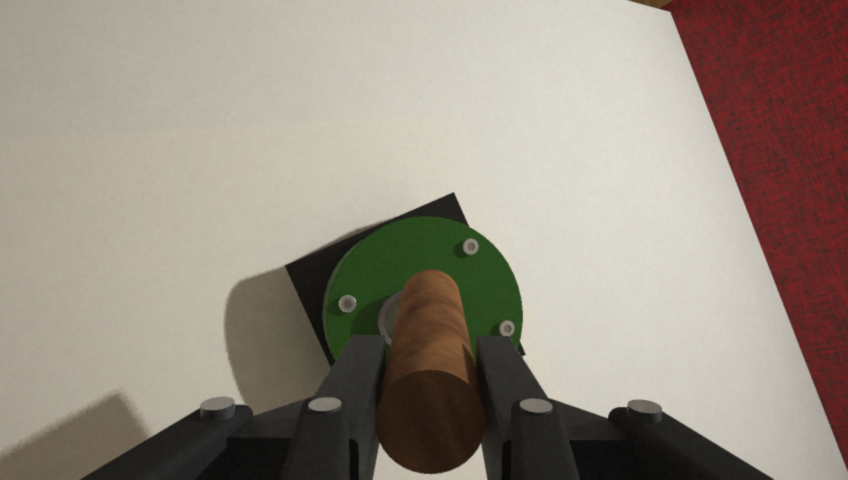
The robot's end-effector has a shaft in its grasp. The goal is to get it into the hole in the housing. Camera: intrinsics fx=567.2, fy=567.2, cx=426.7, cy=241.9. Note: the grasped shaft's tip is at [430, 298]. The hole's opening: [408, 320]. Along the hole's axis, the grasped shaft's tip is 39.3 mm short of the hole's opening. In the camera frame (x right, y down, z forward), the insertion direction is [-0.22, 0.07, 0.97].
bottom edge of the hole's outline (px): [408, 346]
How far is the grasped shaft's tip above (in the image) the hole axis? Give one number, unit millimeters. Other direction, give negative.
+10
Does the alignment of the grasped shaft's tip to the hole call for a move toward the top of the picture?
no
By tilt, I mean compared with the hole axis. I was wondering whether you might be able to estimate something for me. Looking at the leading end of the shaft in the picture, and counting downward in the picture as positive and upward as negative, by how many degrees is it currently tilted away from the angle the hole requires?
-12°
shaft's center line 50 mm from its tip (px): [430, 346]
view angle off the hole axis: 12°
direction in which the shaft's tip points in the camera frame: [0.01, -0.14, 0.99]
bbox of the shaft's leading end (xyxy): [401, 269, 459, 326]
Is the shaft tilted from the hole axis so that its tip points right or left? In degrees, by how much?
right, 13°
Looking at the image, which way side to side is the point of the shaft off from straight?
Right
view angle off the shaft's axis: 14°
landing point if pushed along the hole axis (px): [408, 295]
